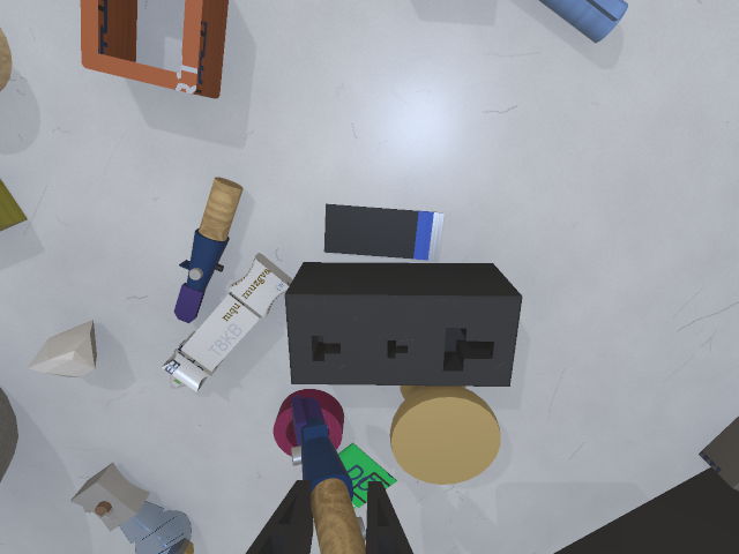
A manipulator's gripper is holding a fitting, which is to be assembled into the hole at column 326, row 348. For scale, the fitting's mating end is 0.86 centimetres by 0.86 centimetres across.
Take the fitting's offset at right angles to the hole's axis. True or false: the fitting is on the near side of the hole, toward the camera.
False

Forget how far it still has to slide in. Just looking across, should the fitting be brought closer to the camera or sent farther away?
closer

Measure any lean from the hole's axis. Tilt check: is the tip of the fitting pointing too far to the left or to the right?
left

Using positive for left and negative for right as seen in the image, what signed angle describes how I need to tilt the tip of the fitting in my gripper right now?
-18°

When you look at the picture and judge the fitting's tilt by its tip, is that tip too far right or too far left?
The tip is too far left.

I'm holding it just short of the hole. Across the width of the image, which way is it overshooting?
To the left.

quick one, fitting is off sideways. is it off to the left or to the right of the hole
to the left

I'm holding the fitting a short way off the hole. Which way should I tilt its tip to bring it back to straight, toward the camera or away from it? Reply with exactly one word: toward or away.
toward

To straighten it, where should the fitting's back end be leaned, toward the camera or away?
It should be leaned away from the camera.

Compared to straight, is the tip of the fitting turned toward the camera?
No
